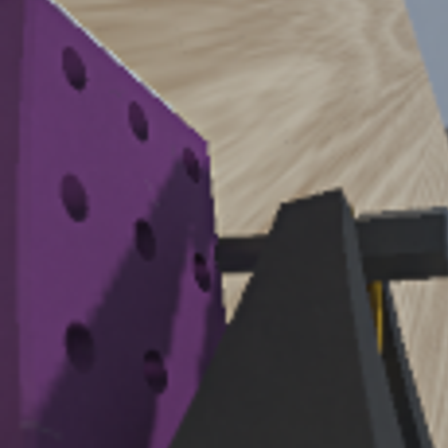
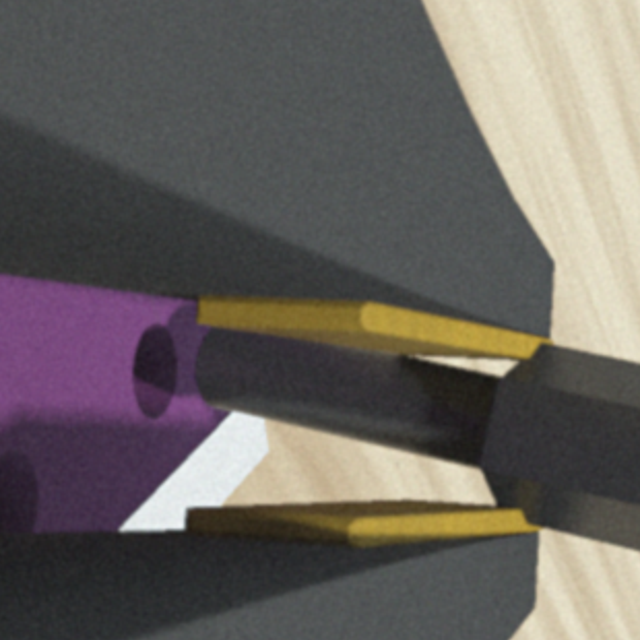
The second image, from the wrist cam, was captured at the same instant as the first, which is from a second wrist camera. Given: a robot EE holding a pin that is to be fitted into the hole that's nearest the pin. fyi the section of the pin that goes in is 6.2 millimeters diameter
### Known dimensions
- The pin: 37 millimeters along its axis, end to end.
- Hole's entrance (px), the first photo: (201, 272)
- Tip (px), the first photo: (220, 255)
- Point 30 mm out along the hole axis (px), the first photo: (379, 226)
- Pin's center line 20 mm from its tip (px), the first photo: (342, 249)
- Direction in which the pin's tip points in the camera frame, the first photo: [-0.97, 0.11, 0.20]
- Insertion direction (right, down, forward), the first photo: [-0.94, 0.30, 0.18]
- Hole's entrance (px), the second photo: (155, 371)
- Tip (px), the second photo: (218, 361)
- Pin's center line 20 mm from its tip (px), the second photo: (481, 420)
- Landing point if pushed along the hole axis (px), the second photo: (168, 358)
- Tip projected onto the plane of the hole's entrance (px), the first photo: (200, 260)
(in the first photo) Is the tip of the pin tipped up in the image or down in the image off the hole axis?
Up
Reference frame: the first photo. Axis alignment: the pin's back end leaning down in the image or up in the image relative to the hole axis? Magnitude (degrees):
11° down
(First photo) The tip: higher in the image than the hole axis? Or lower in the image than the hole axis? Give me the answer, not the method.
Higher
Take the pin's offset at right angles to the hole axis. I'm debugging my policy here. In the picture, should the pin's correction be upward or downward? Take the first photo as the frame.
Downward
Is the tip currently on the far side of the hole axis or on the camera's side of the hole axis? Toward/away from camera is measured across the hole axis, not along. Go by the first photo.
Far side
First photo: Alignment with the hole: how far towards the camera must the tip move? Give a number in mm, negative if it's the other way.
+0.7
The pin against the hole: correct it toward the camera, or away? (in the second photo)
toward the camera
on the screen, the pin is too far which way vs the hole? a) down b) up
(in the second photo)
b
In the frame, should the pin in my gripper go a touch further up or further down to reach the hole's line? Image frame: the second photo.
down
